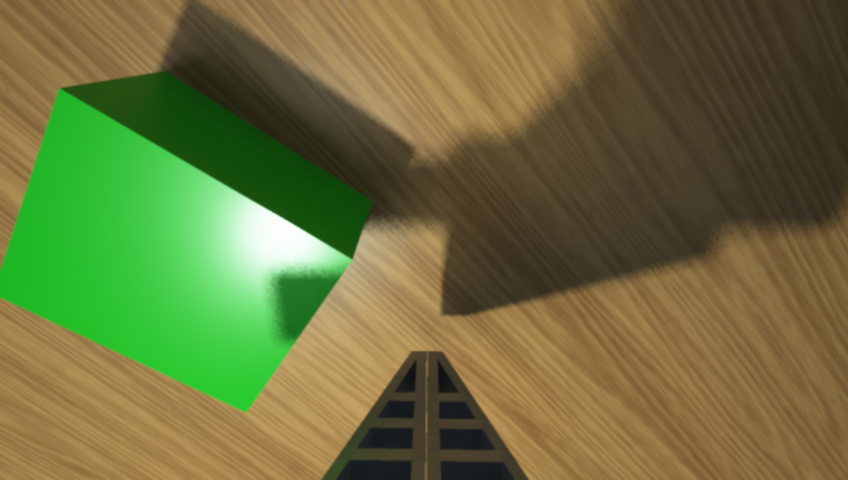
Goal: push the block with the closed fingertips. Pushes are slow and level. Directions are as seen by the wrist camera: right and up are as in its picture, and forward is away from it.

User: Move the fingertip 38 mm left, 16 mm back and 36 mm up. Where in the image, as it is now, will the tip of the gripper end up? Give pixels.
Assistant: (290, 254)

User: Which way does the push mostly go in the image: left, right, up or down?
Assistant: left

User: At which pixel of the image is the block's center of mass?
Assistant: (205, 241)

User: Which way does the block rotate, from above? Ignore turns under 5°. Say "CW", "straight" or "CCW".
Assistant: CCW

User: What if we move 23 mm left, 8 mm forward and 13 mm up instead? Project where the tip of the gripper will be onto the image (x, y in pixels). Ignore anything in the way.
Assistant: (358, 322)

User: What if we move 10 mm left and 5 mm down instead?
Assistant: (396, 383)
